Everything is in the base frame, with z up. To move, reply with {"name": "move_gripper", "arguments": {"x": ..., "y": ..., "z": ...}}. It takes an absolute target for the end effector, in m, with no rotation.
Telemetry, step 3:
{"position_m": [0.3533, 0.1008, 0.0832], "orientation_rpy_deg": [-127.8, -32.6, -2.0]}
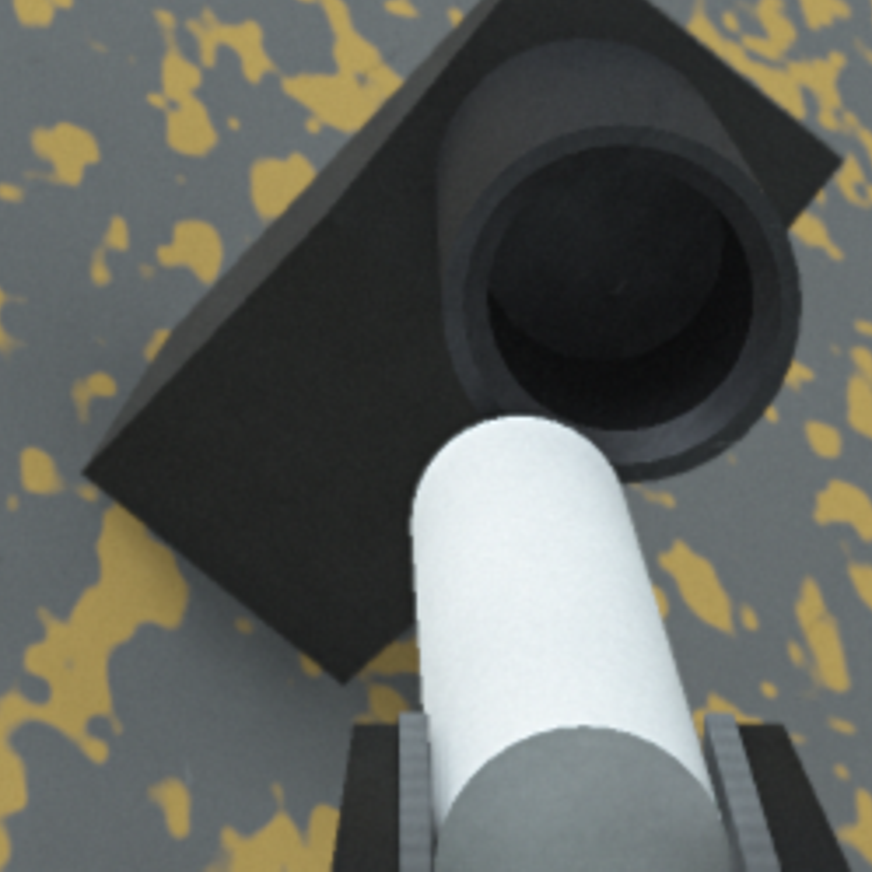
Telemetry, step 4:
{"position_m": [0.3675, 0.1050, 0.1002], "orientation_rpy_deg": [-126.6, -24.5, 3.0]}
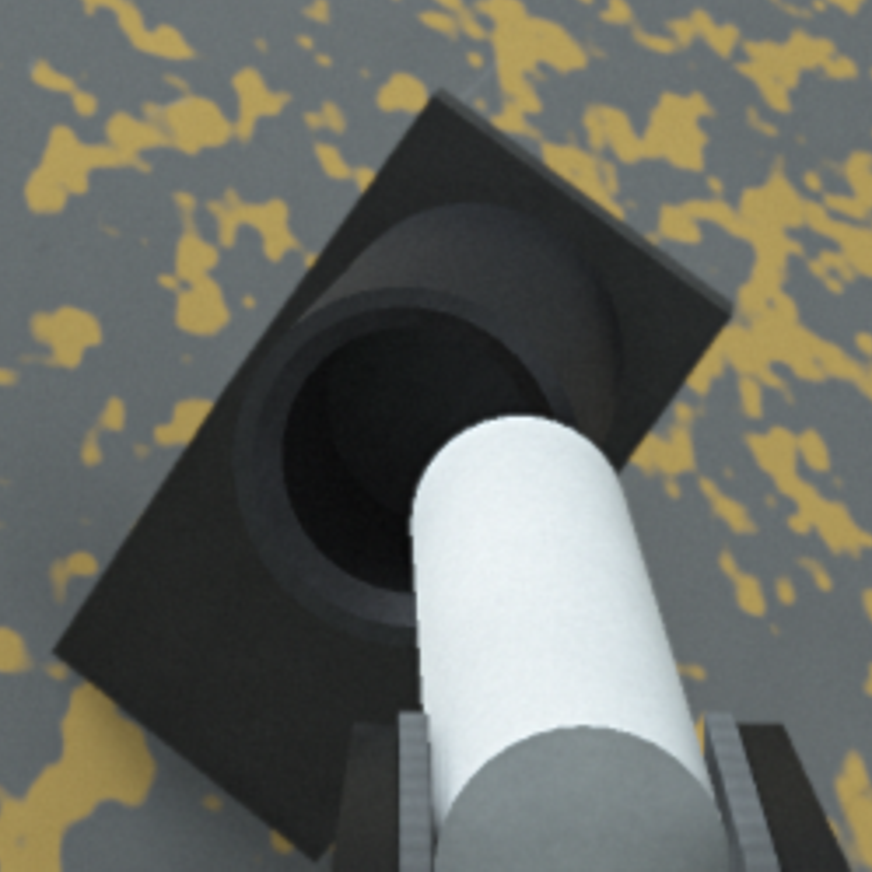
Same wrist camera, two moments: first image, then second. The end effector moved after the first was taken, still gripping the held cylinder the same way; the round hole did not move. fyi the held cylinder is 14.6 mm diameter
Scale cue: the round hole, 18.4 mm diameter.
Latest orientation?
[-126.6, -24.5, 3.0]
